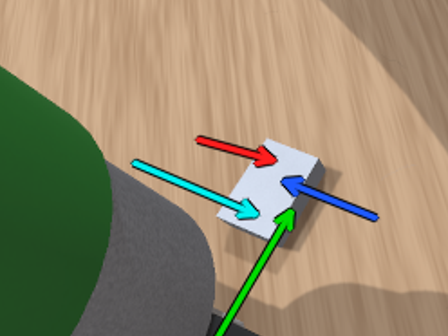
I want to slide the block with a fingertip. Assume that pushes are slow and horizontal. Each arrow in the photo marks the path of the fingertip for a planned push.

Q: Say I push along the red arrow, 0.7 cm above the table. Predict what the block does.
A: It slides, and turns clockwise by about 15° (seen from above).
